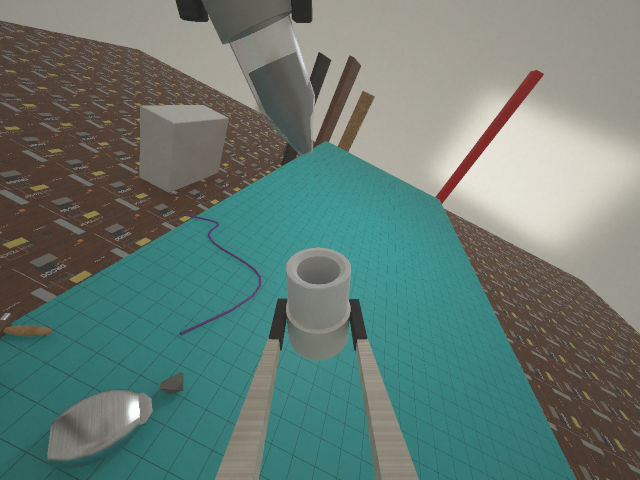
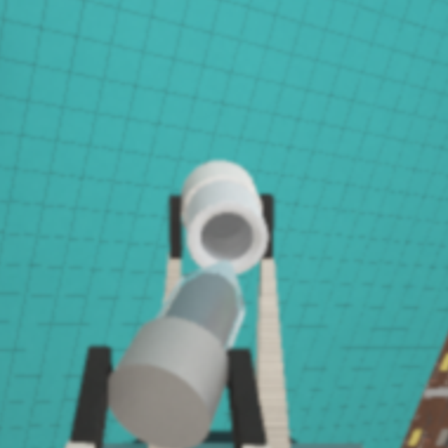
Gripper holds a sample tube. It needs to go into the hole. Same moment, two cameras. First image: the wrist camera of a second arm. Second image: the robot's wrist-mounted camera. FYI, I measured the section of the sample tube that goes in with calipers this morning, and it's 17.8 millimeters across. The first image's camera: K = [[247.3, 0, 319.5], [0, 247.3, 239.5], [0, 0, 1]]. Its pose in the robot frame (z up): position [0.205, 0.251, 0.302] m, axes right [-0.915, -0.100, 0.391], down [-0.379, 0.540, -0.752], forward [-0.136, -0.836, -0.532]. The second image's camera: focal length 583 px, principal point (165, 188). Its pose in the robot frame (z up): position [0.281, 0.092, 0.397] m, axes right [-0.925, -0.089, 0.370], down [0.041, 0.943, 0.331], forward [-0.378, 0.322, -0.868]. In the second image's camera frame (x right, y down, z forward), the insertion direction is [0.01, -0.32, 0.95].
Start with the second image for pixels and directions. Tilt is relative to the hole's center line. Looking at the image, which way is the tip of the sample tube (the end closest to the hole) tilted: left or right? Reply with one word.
right

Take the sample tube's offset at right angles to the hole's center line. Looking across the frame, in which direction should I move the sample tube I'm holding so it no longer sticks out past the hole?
To the right.

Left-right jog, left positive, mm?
-2.1 mm

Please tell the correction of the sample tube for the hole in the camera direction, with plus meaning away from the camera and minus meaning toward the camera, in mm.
+11.6 mm

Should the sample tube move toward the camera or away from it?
away

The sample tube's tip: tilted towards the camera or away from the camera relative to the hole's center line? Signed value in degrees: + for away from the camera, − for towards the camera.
-3

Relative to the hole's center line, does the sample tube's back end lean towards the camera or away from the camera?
Away
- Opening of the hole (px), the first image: (318, 265)
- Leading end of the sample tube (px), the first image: (306, 153)
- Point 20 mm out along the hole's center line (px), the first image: (318, 223)
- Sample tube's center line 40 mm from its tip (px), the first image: (251, 9)
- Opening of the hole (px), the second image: (227, 239)
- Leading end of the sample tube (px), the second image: (225, 267)
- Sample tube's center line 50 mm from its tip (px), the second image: (157, 405)
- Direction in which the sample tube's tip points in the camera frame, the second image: [0.35, -0.42, 0.84]
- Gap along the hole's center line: 42.8 mm
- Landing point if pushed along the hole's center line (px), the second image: (214, 209)
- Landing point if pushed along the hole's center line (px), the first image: (308, 250)

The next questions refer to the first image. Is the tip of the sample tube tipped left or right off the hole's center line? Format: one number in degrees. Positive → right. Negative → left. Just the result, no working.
20

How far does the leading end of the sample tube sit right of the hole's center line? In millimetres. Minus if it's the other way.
-4.1
